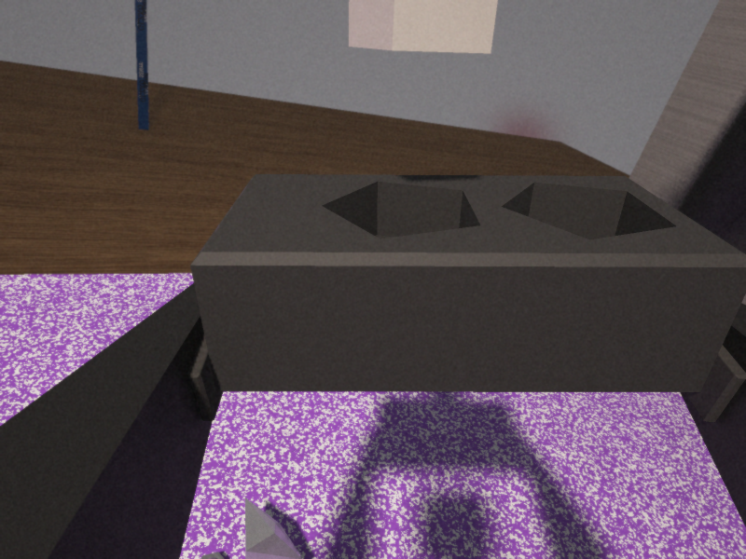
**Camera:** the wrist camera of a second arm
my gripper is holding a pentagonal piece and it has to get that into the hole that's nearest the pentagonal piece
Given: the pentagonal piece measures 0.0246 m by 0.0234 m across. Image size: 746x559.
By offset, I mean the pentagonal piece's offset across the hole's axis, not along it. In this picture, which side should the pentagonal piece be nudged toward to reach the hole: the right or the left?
It should be nudged toward the left.
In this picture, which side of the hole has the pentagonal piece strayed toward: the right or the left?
It has strayed toward the right.
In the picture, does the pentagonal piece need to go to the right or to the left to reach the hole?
It needs to go to the left.
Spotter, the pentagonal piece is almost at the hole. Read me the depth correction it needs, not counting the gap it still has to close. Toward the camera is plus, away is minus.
+6.2 mm
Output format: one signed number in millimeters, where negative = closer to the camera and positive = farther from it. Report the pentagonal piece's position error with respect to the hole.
6.2
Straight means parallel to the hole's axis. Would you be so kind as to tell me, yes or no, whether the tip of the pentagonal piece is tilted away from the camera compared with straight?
No
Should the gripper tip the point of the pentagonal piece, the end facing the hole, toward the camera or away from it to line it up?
Away from it
